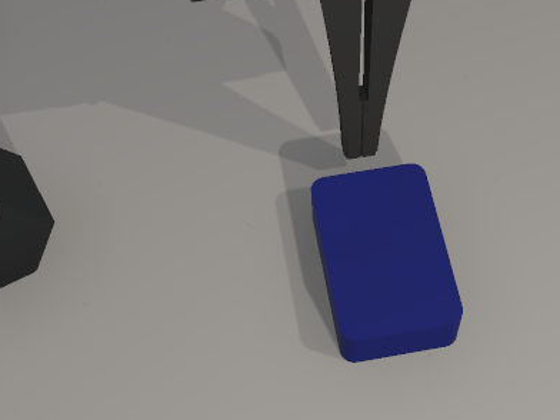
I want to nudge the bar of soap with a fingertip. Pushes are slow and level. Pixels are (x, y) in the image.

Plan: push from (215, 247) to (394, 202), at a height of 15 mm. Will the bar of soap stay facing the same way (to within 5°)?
No.
